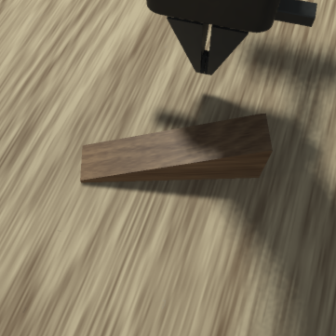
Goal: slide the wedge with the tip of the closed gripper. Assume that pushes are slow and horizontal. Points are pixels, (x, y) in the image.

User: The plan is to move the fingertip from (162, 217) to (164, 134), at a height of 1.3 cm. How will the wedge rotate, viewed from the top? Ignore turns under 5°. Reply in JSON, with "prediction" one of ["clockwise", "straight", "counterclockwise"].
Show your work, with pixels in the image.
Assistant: In the image, it goes mostly up.
The center of mass is at (194, 153).
The push's line passes left of the center of mass.
Pushing up, left of the center of mass, turns it clockwise.
Answer: {"prediction": "clockwise"}
